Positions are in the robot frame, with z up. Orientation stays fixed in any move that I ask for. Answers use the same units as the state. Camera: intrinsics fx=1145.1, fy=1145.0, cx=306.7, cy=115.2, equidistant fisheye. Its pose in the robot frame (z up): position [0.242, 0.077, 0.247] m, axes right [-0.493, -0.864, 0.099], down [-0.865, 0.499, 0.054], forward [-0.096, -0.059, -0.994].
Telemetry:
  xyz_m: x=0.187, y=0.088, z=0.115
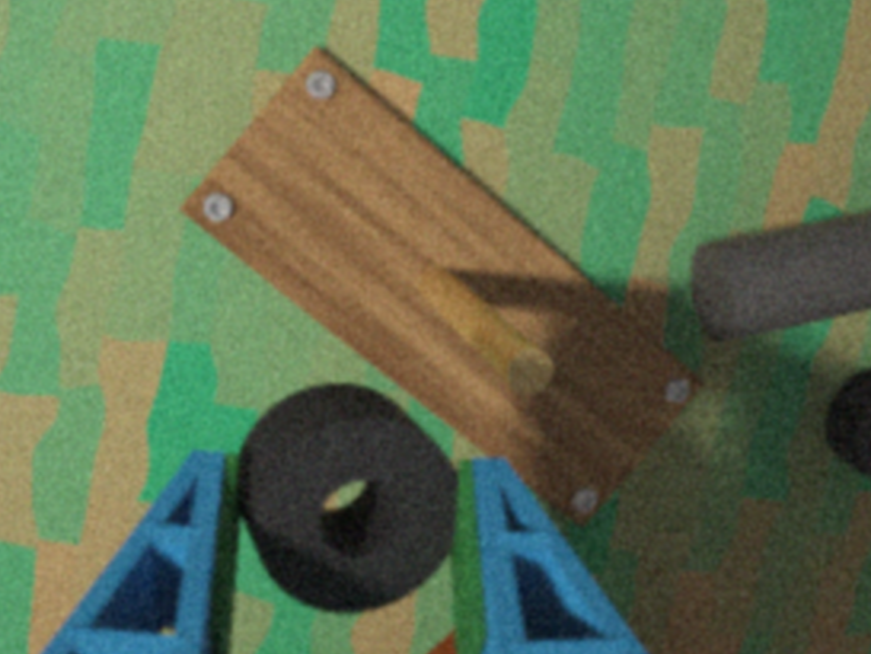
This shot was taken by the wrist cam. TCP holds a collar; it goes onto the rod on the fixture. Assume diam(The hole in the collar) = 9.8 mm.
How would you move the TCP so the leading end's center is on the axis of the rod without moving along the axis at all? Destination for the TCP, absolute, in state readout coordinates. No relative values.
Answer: x=0.176, y=0.056, z=0.115
